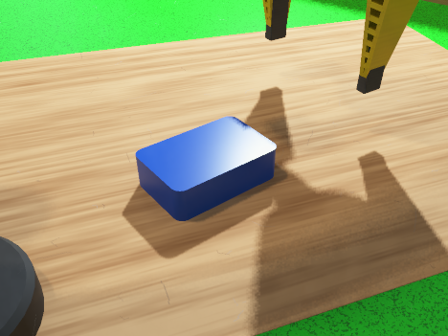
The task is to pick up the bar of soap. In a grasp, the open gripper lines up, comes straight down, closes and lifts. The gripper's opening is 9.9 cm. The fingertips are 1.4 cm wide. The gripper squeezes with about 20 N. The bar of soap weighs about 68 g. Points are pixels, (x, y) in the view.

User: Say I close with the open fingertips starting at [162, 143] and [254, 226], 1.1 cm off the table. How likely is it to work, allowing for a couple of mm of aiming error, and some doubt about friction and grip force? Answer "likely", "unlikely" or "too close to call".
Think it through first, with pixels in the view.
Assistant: Way in: clear.
The fingers overlap it by 1.2 cm from their tips.
Width at the pads: 4.9 cm
Once gripped, the pads press on it head-on.
Weight: about 68 g
Center of mass: [207, 164], 1.1 cm horizontally from the middle of where it's gripped
The pads can hold that.
Answer: likely
